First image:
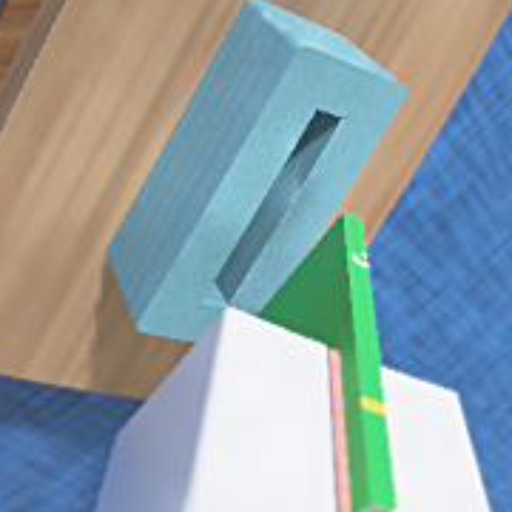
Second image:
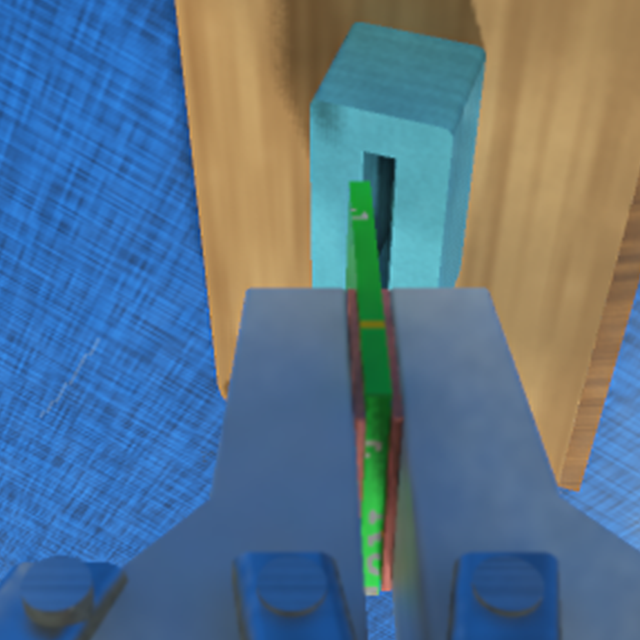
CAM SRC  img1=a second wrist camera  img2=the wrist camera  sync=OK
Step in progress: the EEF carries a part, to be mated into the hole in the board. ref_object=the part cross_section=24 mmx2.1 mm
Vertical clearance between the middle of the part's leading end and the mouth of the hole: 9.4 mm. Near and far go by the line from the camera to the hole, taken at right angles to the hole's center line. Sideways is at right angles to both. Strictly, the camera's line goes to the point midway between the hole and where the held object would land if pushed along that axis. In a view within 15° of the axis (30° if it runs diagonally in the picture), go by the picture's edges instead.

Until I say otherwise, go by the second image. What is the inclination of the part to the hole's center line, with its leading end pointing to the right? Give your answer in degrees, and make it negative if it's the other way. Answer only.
-16

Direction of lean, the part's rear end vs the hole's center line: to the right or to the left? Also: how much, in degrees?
right, 16 degrees

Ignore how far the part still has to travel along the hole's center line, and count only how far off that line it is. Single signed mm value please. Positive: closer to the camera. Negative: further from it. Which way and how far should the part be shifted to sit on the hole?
-3.9

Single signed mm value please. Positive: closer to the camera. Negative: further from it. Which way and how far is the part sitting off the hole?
3.9

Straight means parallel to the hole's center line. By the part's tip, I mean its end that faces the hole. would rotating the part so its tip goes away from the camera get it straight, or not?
no
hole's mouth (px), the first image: [271, 214]
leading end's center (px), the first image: [284, 295]
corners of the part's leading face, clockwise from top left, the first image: [342, 209], [361, 218], [234, 365], [217, 358]
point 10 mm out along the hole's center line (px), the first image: [312, 269]
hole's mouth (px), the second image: [375, 238]
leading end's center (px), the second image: [355, 277]
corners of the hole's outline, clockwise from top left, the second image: [362, 152], [394, 159], [386, 313], [358, 306]
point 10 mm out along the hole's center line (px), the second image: [347, 302]
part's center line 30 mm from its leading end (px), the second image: [371, 484]
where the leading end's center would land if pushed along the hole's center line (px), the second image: [382, 215]
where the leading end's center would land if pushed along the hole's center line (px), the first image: [248, 241]
